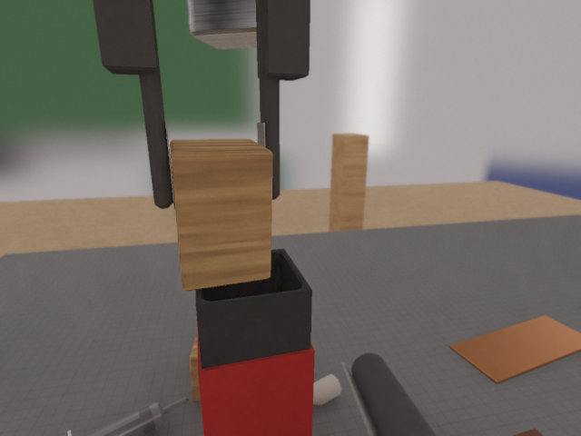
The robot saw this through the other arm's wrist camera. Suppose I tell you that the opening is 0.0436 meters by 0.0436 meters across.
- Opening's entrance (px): (247, 271)
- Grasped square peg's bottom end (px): (222, 265)
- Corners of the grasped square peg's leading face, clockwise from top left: (181, 254), (250, 246), (268, 279), (185, 291)
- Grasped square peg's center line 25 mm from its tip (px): (220, 217)
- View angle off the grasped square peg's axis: 62°
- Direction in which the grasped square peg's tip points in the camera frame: [-0.04, 0.94, 0.34]
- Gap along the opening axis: 2.2 mm
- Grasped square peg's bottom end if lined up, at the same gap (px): (247, 267)
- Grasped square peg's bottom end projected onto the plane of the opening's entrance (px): (222, 269)
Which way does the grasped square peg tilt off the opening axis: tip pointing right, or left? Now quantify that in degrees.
1° left
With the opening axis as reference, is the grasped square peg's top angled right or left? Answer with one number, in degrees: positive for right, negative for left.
1
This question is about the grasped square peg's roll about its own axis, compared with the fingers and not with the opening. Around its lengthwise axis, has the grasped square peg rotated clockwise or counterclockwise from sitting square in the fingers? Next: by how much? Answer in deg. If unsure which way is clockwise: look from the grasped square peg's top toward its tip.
0°
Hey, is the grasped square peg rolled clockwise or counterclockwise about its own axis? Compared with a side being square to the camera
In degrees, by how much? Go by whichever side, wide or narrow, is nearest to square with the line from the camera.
8° counterclockwise
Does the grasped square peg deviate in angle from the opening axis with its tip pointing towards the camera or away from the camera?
Away
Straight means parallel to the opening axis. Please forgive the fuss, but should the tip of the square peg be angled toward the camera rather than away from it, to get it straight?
Yes
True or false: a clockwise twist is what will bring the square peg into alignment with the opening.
True
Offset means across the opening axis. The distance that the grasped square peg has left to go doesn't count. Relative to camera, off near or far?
Far
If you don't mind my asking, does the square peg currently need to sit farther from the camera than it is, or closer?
closer
